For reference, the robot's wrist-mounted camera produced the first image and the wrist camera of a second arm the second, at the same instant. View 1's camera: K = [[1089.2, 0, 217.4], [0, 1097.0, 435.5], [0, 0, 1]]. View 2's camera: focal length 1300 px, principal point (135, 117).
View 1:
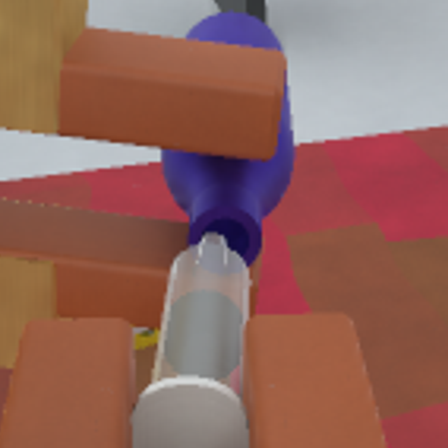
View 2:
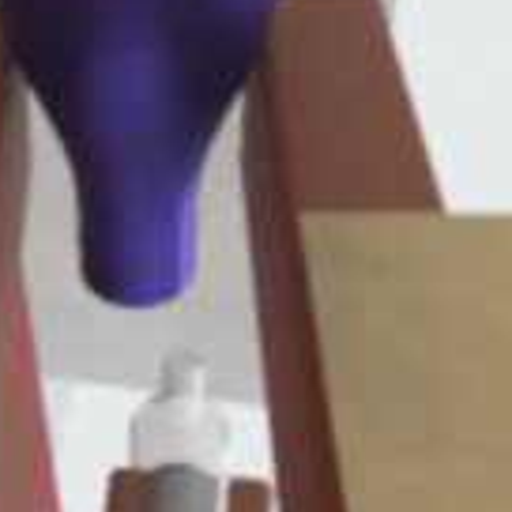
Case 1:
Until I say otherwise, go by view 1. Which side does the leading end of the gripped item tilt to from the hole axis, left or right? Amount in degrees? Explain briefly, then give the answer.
Leading end at (213, 244)
50 mm back along its center line: (194, 435)
If it were straight, that would be at (203, 433)
The difference has a component of 9.2 px left
At about 8.75 px/mm, that's 9.2 / 8.75 = 1.1 mm
Its rear end leans asin(1.1 / 50) = 1° that way, so its leading end points right
=> 1 degree right
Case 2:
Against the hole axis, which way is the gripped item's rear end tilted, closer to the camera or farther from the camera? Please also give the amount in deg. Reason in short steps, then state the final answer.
If it were straight, the gripped item would be seen about 25° from end-on
It's seen about 25° from end-on
Its rear end leans 25 - 25 = 0°
=> 0 degrees
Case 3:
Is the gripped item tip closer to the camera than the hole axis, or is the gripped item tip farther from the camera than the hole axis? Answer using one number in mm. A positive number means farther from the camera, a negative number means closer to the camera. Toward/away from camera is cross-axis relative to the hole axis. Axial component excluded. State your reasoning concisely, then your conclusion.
View 1: leading end at (213, 244), hole at (225, 240)
View 2: leading end at (182, 358), hole at (137, 265)
Let g be the gap along the axis, d the offset away from view 1's camera, and s the offset to the right in view 1
s ≈ -1.8 mm
In view 1 it looks 0.6 mm out along the axis: 0.42 g + 0.91 d + 0.01 s = 0.6
In view 2 it looks 10.1 mm out along the axis: 0.7 g - 0.04 d - 0.71 s = 10.1
Solving: g = 12.3 mm, d = -5.0 mm
=> -5.0
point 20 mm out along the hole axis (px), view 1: (223, 298)
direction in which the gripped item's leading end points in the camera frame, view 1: [0.04, -0.58, 0.82]
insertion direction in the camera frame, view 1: [0.02, -0.57, 0.82]
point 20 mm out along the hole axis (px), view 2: (138, 390)
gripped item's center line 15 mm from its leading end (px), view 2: (179, 446)
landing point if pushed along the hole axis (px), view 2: (184, 280)
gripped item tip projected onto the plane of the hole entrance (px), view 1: (215, 211)
